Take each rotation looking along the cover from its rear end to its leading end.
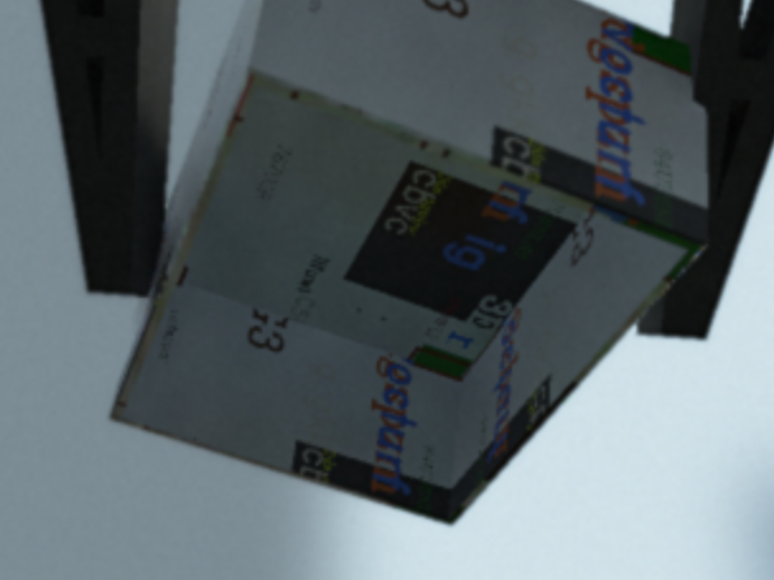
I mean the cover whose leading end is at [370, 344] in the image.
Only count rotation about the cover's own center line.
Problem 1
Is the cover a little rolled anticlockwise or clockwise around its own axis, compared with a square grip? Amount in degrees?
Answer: 20° anticlockwise
